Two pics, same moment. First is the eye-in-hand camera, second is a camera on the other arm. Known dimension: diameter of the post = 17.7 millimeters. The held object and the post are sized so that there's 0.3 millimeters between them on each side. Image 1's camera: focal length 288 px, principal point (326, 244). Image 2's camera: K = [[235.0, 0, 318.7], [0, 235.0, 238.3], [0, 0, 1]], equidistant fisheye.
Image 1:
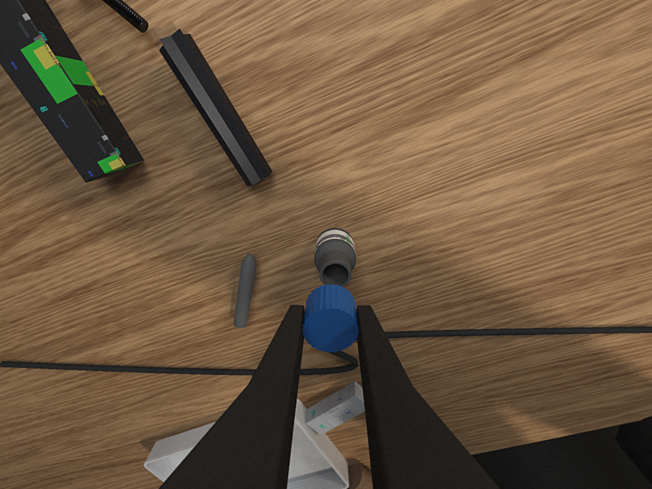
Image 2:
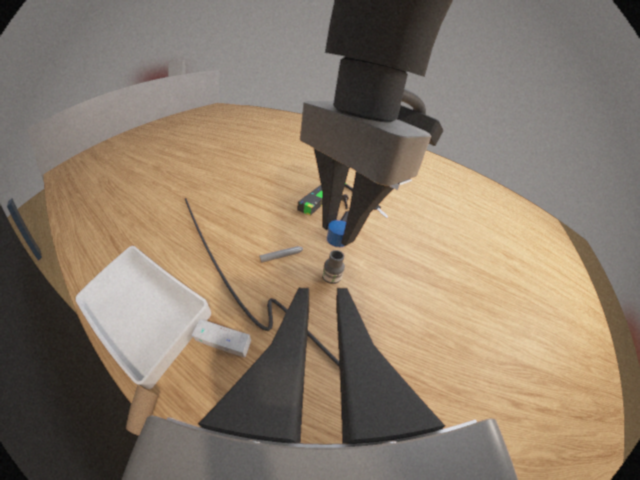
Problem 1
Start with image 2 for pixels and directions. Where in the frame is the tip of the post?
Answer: (337, 254)

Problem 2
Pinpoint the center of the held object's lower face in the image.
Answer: (337, 240)

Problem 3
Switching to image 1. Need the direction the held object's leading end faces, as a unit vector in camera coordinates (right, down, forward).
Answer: [0.02, -0.42, 0.91]

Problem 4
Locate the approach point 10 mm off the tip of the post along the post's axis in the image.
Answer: (335, 285)

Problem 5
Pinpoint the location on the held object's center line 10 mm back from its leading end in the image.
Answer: (330, 318)

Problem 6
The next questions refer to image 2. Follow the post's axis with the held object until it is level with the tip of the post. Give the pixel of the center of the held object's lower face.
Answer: (333, 254)

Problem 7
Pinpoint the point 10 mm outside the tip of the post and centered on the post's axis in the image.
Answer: (338, 248)

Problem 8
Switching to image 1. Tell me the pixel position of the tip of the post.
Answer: (335, 275)

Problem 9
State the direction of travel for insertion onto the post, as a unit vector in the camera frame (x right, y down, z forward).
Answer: [0.02, -0.42, 0.91]

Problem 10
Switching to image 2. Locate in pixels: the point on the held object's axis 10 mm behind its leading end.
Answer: (338, 233)

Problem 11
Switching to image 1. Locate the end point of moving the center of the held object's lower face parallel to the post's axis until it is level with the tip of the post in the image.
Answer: (330, 280)

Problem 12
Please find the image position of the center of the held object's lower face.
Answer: (330, 305)

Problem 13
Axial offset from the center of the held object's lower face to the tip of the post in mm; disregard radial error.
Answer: 22.7 mm
